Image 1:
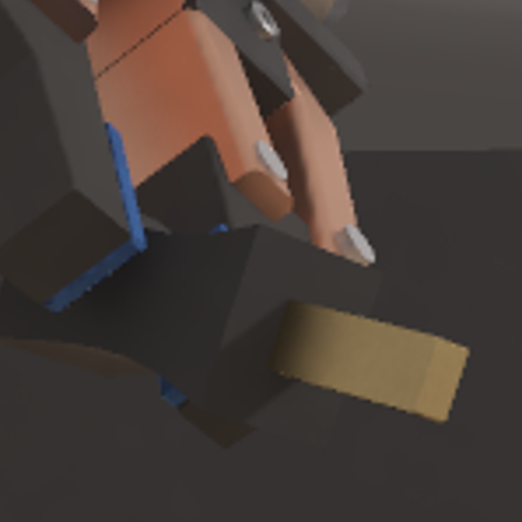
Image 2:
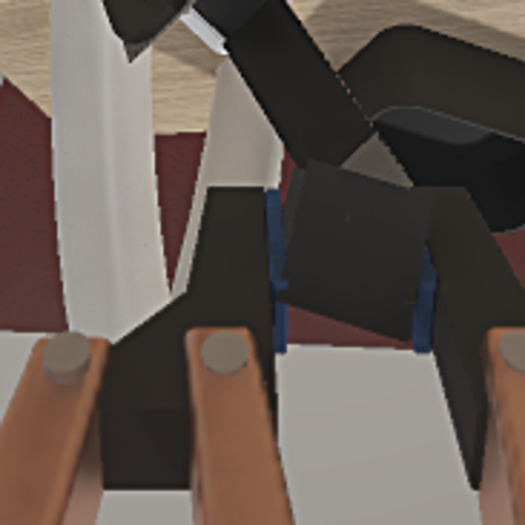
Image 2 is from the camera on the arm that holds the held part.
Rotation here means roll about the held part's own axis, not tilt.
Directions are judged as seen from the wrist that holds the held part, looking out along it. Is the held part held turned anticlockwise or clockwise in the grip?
clockwise
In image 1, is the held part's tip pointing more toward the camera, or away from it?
toward
